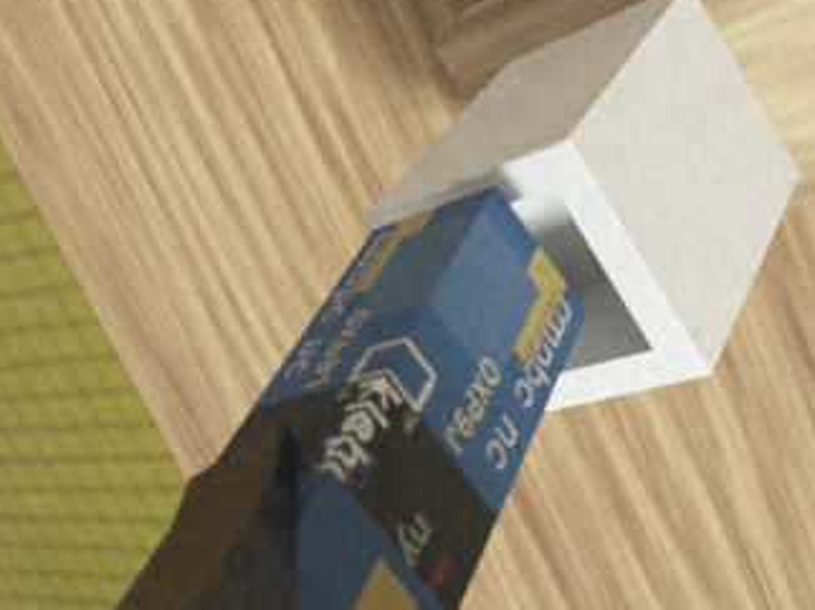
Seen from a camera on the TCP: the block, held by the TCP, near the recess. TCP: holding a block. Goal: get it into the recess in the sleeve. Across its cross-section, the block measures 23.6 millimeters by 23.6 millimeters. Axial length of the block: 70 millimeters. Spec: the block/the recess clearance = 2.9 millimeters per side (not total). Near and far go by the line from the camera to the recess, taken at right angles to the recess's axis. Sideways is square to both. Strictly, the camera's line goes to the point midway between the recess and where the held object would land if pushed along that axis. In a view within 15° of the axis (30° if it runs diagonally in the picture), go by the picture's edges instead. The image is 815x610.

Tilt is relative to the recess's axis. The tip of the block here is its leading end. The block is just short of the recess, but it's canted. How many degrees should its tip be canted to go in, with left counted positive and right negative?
-5.6°

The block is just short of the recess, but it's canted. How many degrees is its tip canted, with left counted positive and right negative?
+5.6°

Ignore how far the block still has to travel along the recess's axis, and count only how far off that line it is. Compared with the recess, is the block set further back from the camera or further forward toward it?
Further forward

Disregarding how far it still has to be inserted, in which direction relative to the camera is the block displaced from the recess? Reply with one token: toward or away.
toward

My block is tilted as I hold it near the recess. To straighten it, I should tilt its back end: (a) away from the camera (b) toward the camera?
b

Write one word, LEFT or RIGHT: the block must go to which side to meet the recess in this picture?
RIGHT
